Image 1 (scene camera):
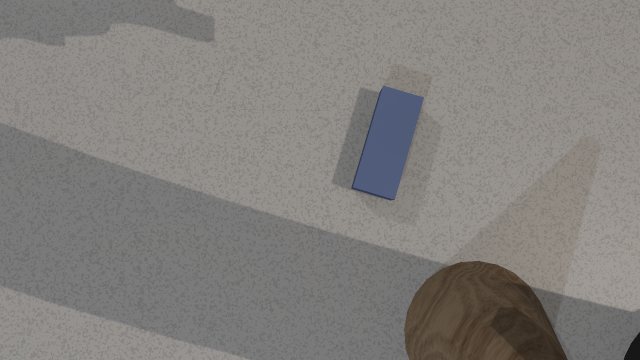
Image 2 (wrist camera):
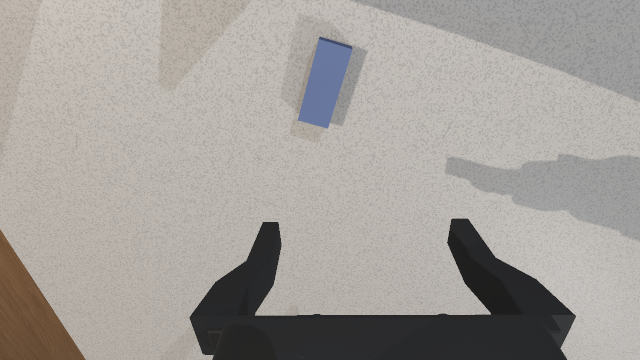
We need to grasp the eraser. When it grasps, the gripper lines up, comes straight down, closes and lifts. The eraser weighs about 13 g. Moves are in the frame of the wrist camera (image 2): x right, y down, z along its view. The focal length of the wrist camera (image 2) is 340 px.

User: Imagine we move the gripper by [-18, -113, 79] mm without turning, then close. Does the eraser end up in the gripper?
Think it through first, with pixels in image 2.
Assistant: Open fingertips: [266, 47] and [375, 41]
Their height above the table: 7 mm
Way in: clear.
The fingers overlap it by 5 mm from their tips.
Width at the pads: 24 mm
Once gripped, the pads press on it about 5° from head-on.
Weight: about 13 g
Center of mass: [323, 84], 26 mm horizontally from the middle of where it's gripped
The pads can hold that.
Answer: Yes.

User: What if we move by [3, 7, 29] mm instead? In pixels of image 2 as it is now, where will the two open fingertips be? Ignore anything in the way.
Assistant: [291, 238] and [433, 236]

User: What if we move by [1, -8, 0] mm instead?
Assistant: [282, 216] and [451, 212]

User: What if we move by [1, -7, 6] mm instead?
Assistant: [283, 216] and [445, 213]

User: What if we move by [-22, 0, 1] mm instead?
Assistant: [230, 233] and [397, 231]

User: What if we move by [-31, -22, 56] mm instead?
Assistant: [239, 183] and [360, 180]

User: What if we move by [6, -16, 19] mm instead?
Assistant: [295, 195] and [445, 192]

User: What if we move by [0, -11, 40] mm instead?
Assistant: [288, 203] and [421, 200]
